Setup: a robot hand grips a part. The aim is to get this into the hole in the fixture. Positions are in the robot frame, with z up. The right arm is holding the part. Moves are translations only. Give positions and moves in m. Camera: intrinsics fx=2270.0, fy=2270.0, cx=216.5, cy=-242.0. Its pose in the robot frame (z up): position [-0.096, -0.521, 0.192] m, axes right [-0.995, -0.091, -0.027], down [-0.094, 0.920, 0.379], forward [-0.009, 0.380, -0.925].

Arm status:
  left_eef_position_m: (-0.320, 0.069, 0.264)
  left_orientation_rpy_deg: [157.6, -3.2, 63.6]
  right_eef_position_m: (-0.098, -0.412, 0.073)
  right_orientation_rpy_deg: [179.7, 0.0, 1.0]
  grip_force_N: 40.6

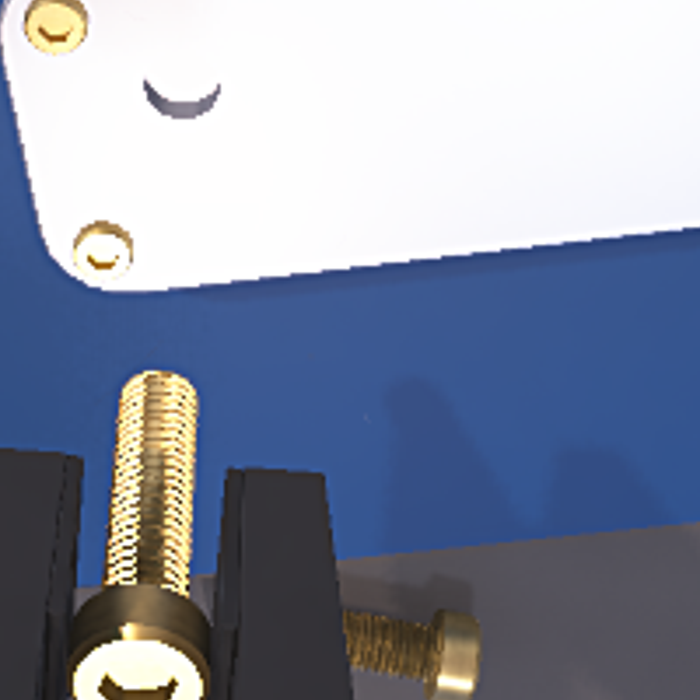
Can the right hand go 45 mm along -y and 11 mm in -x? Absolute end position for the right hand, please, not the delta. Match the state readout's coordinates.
(-0.109, -0.457, 0.073)
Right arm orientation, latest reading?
[179.7, 0.0, 1.0]
